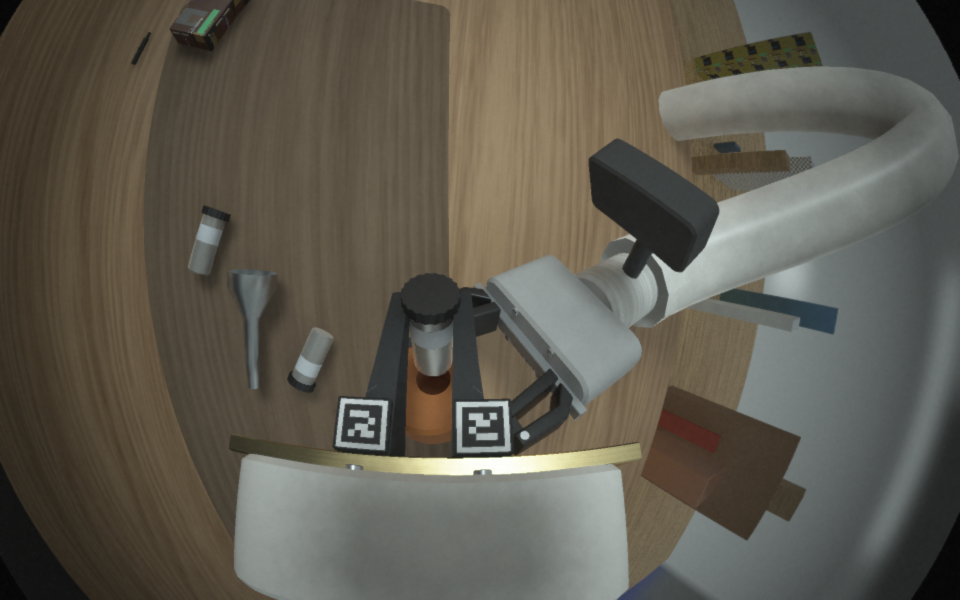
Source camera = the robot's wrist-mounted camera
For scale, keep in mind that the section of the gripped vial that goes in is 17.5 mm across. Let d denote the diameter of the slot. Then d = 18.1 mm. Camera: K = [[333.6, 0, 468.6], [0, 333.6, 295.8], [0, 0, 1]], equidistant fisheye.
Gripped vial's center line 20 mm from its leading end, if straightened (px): (427, 338)
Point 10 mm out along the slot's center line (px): (431, 370)
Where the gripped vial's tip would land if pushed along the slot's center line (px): (437, 380)
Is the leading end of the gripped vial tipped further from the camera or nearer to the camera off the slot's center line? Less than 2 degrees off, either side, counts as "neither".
Nearer
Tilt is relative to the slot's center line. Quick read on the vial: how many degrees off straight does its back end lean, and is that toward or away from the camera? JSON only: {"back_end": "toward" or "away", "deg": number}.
{"back_end": "away", "deg": 5}
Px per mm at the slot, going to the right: 1.9
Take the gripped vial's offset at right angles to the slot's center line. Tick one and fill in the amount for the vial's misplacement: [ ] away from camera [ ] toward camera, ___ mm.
Toward camera, 1.4 mm
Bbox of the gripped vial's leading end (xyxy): [416, 347, 450, 375]
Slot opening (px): (433, 378)
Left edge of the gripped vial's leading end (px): (416, 364)
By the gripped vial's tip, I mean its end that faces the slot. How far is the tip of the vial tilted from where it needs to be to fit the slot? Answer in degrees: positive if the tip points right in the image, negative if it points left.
-6°
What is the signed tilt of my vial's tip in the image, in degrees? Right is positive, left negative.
-6°
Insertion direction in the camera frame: [0.02, 0.62, 0.78]
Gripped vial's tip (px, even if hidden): (433, 361)
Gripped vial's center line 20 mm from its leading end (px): (432, 334)
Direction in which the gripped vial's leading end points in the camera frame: [-0.06, 0.71, 0.70]
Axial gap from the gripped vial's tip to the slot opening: 21.5 mm
